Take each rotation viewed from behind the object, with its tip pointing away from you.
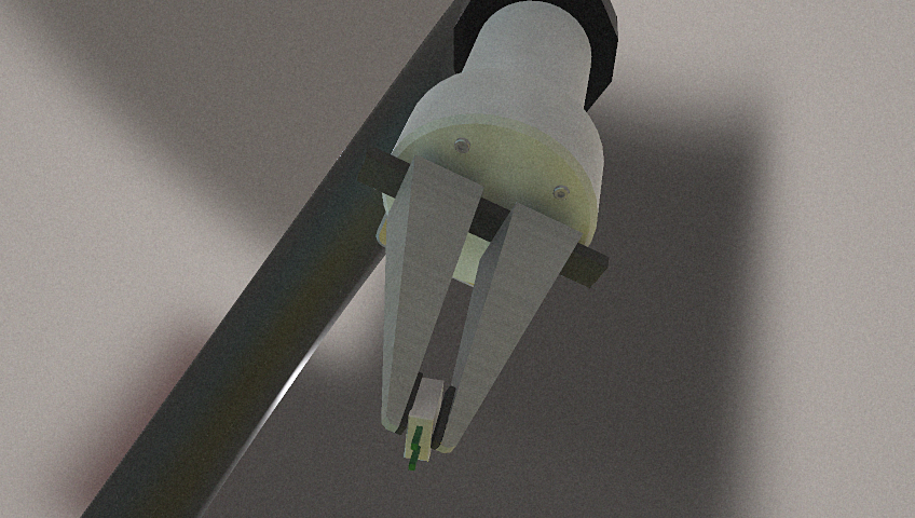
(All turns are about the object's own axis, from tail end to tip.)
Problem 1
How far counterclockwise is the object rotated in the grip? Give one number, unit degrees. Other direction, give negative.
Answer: -18
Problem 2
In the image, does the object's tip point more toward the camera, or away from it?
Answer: toward
